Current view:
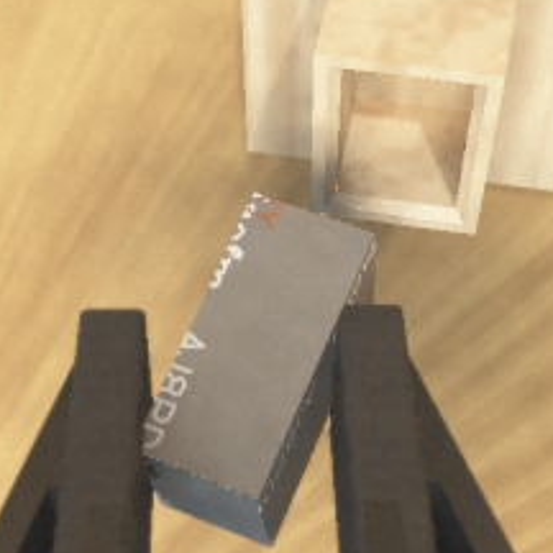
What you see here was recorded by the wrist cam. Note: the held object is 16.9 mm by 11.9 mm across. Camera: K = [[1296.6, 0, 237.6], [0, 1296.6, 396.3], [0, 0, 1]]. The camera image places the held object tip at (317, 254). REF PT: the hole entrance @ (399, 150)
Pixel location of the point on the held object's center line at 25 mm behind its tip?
(213, 483)
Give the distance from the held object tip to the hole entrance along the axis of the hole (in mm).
13.5 mm
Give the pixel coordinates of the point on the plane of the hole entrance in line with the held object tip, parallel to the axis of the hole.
(339, 152)
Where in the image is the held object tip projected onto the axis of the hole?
(380, 253)
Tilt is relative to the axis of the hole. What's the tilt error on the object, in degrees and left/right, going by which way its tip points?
11° right
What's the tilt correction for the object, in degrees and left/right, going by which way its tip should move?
11° left
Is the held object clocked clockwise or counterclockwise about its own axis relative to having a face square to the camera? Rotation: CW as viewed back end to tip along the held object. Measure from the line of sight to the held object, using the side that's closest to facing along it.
Counterclockwise
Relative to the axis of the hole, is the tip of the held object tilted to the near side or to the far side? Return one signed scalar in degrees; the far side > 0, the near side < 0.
-13
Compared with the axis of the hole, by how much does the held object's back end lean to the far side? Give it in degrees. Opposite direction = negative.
13
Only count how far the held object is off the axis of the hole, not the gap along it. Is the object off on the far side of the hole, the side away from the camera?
Yes
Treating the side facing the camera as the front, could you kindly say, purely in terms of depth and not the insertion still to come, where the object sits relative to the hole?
Behind it
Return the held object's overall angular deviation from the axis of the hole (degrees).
17°
